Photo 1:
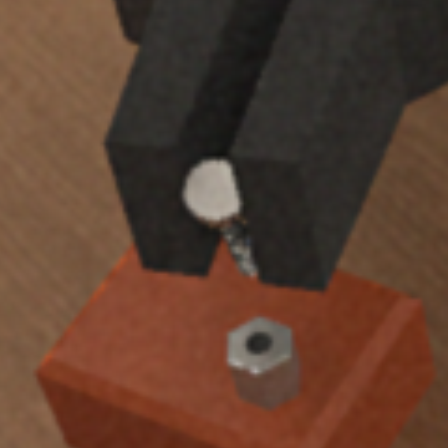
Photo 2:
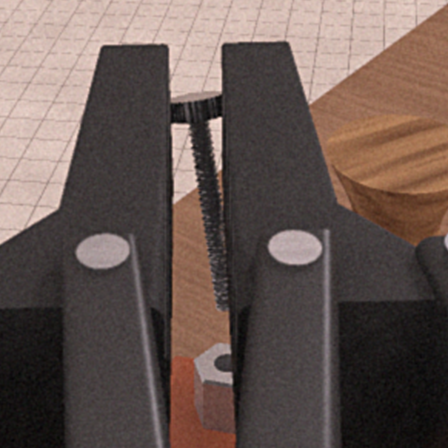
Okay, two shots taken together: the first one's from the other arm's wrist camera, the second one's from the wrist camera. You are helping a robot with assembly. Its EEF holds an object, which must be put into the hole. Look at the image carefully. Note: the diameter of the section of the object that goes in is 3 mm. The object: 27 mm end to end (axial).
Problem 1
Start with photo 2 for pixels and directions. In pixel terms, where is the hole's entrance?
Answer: (227, 363)
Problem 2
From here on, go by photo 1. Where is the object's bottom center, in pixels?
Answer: (248, 265)
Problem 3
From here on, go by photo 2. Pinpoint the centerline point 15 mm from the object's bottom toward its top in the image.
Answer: (209, 194)
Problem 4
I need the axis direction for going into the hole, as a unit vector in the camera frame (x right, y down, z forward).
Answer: [0.02, 0.87, 0.49]
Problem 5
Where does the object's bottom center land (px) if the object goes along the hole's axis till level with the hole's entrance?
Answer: (227, 379)
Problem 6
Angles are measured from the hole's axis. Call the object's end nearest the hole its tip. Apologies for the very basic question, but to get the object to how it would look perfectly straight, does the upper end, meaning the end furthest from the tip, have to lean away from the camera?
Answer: No
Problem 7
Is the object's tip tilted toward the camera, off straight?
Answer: Yes.
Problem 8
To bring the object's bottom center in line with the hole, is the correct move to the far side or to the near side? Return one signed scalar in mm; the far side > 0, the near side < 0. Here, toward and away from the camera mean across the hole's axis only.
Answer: +3
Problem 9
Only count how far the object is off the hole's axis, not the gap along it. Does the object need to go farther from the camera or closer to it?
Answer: Farther from the camera, by 3 mm.
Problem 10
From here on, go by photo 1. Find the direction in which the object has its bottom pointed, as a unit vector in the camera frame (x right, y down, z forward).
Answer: [-0.03, 0.20, 0.98]
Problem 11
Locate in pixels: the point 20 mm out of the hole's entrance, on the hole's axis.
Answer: (229, 244)
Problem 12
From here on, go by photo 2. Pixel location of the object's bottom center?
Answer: (227, 308)
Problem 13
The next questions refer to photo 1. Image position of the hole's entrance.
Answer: (258, 343)
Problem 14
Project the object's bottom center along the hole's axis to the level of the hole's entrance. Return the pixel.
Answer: (265, 324)
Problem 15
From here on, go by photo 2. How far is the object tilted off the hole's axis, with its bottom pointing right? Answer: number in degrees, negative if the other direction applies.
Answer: +8
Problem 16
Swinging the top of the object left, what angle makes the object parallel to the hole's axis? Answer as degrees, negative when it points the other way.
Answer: -8
